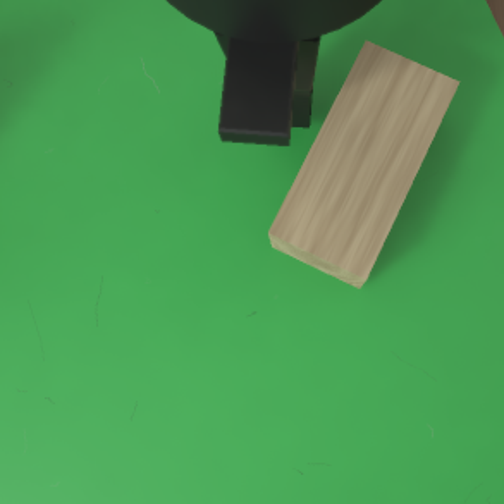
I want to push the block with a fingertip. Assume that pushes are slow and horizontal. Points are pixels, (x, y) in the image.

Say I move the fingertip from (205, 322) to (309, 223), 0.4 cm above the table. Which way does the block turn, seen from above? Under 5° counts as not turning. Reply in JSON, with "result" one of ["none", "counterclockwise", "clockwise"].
{"result": "none"}
